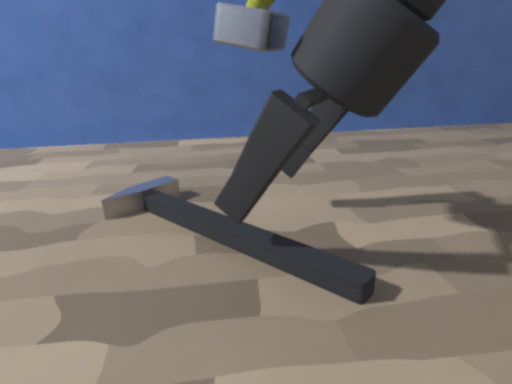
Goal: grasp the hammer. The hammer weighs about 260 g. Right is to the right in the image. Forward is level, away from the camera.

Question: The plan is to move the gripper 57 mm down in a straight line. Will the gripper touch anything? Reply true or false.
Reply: true
